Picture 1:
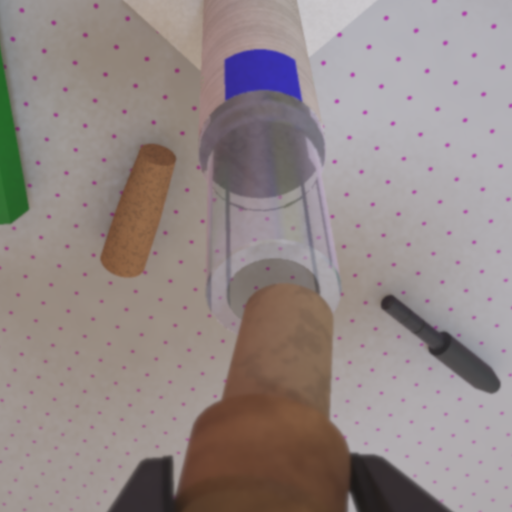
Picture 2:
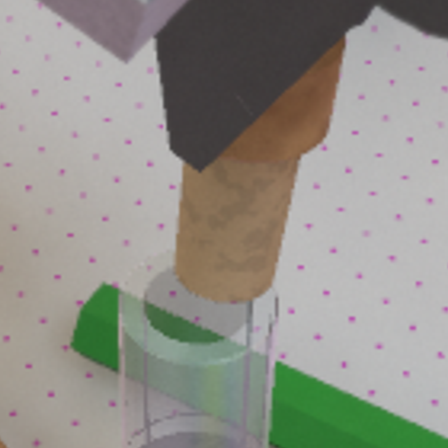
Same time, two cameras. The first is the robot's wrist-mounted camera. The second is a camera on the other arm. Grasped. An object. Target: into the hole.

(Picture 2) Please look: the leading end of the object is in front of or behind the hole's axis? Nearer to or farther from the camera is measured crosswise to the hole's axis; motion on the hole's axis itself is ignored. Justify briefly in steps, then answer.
Picture 2: tip at (224,270), hole at (198,302)
Picture 1: tip at (288,317), hole at (273,294)
Let g be the gap along the axis, d the offset away from picture 2's camera, and s the offset to the right in picture 2
s ≈ 3.1 mm
In picture 2 it looks 3.9 mm out along the axis: 0.67 g + 0.74 d - 0.01 s = 3.9
In picture 1 it looks 1.8 mm across the axis (right is positive): -0.91 d - 0.41 s = 1.8
Solving: g = 9.6 mm, d = -3.4 mm
Answer: In front
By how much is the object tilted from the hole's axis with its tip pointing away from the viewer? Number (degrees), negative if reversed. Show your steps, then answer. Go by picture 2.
Tip at (224,270)
20 mm back along its center line: (245,133)
If it were straight, that would be at (228,148)
The difference has a component of 16.9 px away from the viewer
At about 6.07 px/mm, that's 16.9 / 6.07 = 2.8 mm
Its tail end leans asin(2.8 / 20) = 8° that way, so its tip points toward the viewer
Answer: -8
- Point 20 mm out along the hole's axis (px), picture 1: (281,396)
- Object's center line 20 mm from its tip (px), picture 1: (271,431)
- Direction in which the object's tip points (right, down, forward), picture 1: [0.21, -0.56, 0.80]
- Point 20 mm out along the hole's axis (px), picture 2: (200,188)
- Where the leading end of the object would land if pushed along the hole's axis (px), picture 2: (222,323)
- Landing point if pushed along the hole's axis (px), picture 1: (283,272)
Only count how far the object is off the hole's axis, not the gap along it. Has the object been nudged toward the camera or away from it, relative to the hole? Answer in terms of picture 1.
Toward it
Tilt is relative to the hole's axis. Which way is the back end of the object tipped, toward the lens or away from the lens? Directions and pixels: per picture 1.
Toward the lens
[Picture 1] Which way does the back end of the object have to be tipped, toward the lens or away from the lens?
Away from the lens
